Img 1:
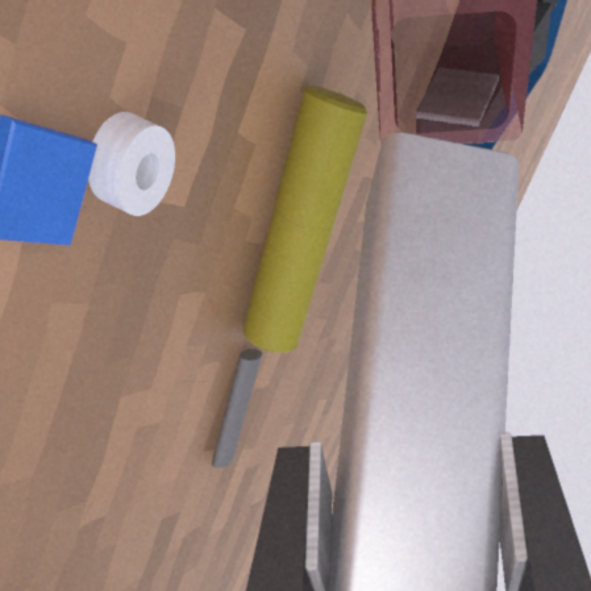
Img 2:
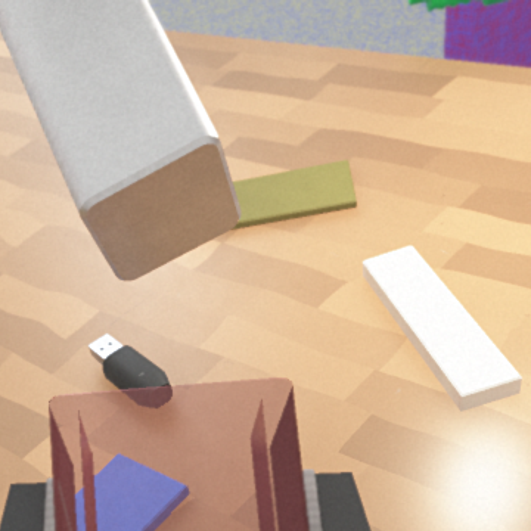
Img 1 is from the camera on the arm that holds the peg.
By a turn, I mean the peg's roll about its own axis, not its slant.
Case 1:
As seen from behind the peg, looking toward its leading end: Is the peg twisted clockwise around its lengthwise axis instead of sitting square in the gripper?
Yes
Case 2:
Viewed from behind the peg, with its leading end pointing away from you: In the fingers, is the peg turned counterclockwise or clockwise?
Clockwise
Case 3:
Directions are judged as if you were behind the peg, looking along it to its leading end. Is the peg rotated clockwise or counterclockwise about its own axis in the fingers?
Clockwise
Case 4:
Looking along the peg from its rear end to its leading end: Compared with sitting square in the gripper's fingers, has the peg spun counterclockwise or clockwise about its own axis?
Clockwise
